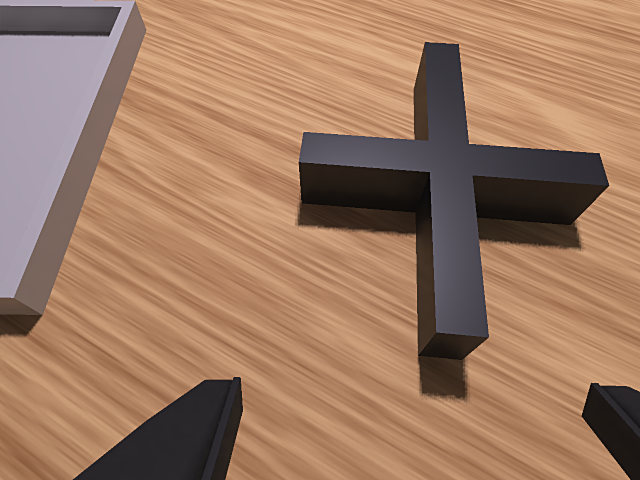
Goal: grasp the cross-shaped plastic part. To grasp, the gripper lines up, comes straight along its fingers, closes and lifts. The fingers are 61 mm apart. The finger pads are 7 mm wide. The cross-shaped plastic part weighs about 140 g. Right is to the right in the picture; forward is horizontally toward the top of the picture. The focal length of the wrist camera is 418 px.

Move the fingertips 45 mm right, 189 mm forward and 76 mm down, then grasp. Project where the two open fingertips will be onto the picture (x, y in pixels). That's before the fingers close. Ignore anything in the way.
(375, 62) and (485, 63)

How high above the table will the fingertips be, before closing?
20 mm

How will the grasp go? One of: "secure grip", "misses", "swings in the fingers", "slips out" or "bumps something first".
secure grip

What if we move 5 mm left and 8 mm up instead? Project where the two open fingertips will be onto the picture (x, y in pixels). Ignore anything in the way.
(200, 384) and (580, 390)

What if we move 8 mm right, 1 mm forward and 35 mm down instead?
(295, 414) and (538, 418)

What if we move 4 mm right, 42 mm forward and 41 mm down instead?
(290, 277) and (484, 280)
